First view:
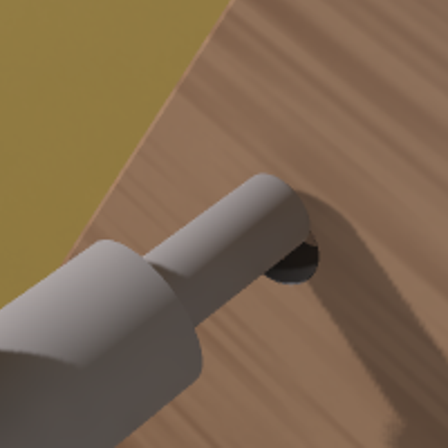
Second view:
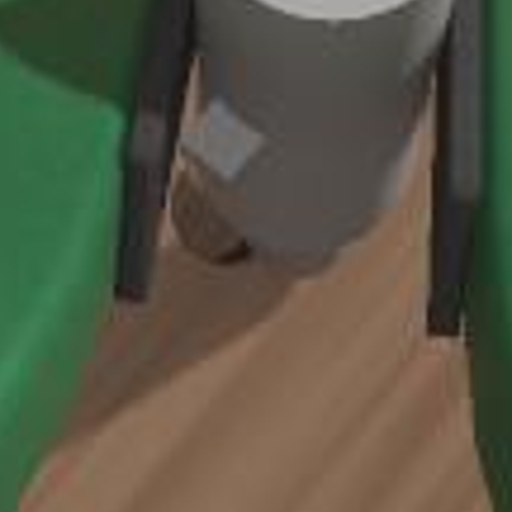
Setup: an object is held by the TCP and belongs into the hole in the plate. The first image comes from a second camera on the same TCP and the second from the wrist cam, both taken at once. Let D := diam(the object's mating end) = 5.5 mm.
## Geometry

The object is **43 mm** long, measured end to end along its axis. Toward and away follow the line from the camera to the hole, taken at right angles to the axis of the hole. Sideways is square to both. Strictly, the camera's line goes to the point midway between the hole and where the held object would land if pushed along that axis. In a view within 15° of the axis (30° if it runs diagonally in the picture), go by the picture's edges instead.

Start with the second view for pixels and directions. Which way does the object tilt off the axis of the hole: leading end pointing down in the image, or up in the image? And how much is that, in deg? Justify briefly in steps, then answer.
Leading end at (296, 227)
30 mm back along its center line: (321, 15)
If it were straight, that would be at (465, 246)
The difference has a component of 230.6 px up in the image
At about 25.2 px/mm, that's 230.6 / 25.2 = 9.2 mm
Its rear end leans asin(9.2 / 30) = 18° that way, so its leading end points down in the image
Answer: 18 degrees down

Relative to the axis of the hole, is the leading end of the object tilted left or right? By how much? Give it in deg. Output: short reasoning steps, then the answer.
Leading end at (296, 227)
30 mm back along its center line: (321, 15)
If it were straight, that would be at (465, 246)
The difference has a component of 131.3 px left
At about 23.79 px/mm, that's 131.3 / 23.79 = 5.5 mm
Its rear end leans asin(5.5 / 30) = 11° that way, so its leading end points right
Answer: 11 degrees right

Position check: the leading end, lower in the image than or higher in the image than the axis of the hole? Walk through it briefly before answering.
Leading end at (296, 227), hole at (227, 205)
Gap along the axis ≈ 1.1 mm
Pushed straight in, it lands at (292, 227)
Its miss has a component of 22.8 px down in the image
Scale that way ≈ 19.99 px/mm
Offset = 22.8 / 19.99 = 1.1 mm
Answer: lower

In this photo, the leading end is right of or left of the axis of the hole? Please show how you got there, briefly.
Leading end at (296, 227), hole at (227, 205)
Gap along the axis ≈ 1.1 mm
Pushed straight in, it lands at (292, 227)
Its miss has a component of 65.6 px right
Scale that way ≈ 18.99 px/mm
Offset = 65.6 / 18.99 = 3.5 mm
Answer: right
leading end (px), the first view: (280, 207)
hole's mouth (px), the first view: (279, 245)
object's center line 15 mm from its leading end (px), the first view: (126, 323)
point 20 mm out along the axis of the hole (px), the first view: (133, 380)
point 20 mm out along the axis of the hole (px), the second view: (317, 212)
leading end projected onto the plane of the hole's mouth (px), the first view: (286, 201)

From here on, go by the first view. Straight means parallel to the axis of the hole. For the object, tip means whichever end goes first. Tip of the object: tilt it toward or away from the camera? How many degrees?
Away, 21°

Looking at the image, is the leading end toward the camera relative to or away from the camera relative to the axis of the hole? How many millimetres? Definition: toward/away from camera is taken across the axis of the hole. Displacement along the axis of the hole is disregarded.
3.1 mm toward

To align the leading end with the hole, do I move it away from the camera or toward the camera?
away
